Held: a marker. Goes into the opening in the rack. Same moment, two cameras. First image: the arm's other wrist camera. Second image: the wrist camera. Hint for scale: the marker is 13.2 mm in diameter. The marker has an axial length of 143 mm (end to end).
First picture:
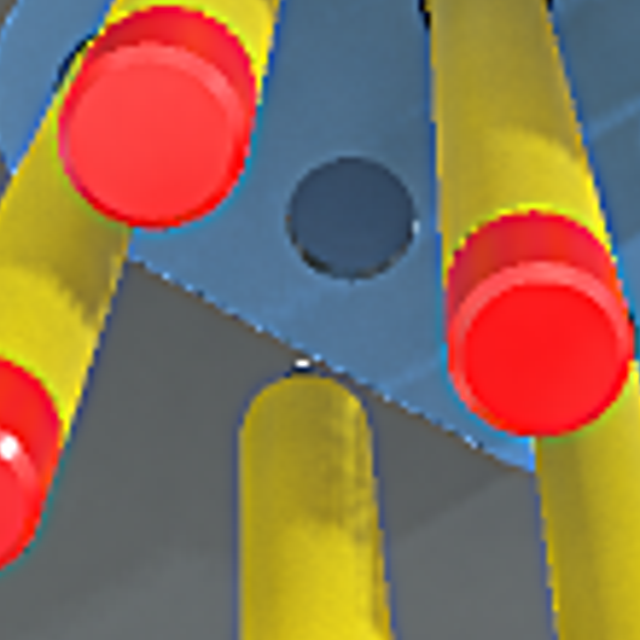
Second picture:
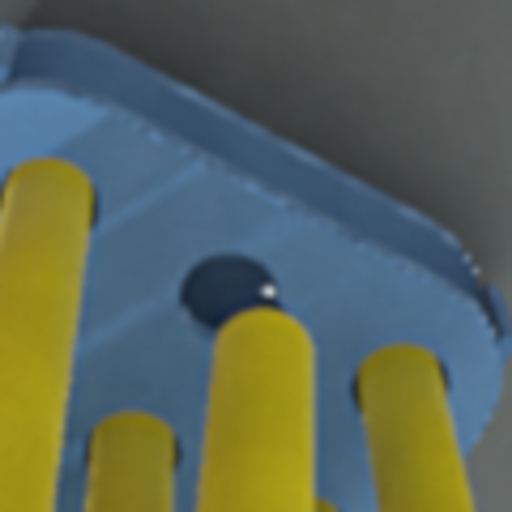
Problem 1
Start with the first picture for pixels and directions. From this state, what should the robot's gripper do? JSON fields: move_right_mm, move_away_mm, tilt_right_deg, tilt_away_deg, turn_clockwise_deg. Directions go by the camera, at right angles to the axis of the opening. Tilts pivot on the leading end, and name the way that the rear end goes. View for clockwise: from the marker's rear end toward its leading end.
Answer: {"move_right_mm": 4.2, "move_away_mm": -11.1, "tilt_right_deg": -3, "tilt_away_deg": 0, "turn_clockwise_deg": 0}
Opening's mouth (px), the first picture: [351, 219]
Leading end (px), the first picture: [302, 366]
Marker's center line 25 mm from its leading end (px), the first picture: [306, 452]
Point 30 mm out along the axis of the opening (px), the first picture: [346, 303]
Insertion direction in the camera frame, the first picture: [0.01, -0.37, 0.93]
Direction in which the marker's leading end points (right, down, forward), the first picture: [-0.04, -0.37, 0.93]
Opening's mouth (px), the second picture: [229, 299]
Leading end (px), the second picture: [267, 291]
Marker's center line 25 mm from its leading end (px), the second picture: [262, 372]
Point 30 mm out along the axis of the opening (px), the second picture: [231, 389]
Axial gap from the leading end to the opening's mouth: 20.8 mm
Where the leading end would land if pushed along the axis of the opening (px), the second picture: [262, 233]
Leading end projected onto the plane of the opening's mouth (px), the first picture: [308, 304]
